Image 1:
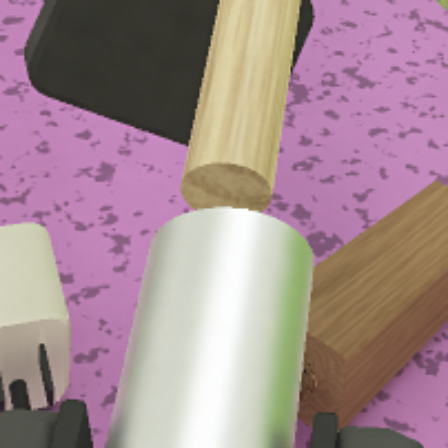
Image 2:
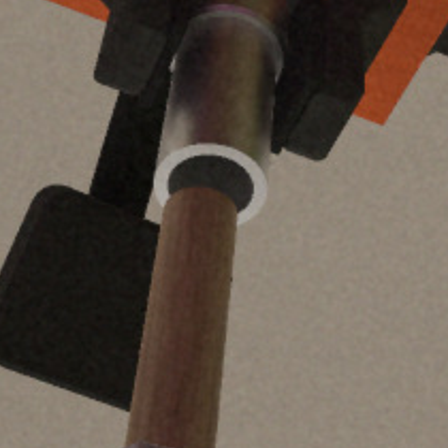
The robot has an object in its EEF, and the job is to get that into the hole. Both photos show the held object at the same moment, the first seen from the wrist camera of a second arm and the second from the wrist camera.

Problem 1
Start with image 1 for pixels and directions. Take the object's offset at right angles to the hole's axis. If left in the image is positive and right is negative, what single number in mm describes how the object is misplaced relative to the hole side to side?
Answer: +1.5 mm

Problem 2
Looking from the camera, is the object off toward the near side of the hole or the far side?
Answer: Far side

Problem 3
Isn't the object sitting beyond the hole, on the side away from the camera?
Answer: Yes

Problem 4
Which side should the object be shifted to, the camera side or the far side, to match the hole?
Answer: The camera side, 4.5 mm.
